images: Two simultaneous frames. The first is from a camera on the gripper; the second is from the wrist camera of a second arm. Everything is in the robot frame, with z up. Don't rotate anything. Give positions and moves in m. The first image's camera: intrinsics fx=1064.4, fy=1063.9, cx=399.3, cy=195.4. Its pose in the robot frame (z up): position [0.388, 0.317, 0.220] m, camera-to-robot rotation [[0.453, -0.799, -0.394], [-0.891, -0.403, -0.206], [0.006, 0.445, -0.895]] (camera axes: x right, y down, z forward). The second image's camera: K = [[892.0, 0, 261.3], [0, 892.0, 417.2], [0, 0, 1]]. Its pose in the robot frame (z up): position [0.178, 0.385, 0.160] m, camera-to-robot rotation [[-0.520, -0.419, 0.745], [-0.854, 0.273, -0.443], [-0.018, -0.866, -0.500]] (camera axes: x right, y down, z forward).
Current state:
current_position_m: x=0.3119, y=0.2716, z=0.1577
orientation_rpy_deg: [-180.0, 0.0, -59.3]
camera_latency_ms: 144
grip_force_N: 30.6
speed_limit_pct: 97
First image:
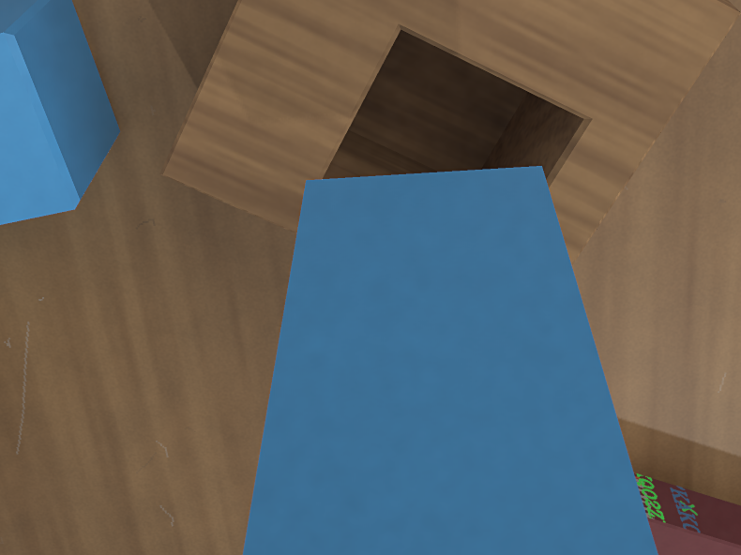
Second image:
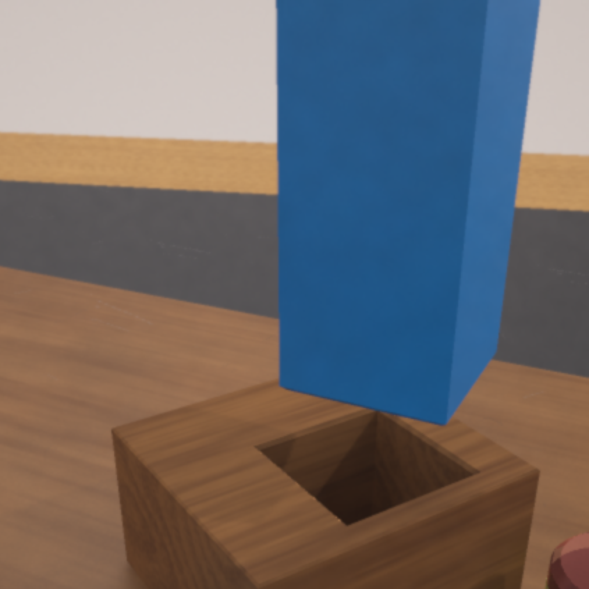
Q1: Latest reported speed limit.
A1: 97%
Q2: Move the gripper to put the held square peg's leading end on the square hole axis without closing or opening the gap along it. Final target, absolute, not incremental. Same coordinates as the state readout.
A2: x=0.3199, y=0.2716, z=0.1577
